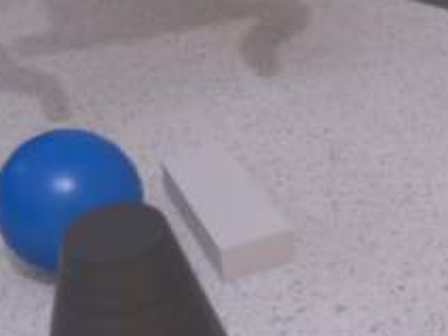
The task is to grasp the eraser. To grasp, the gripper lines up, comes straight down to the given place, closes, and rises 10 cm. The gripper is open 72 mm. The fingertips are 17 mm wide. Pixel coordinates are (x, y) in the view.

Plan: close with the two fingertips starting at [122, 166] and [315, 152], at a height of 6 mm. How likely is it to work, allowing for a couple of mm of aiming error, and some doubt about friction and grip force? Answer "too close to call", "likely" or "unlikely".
too close to call
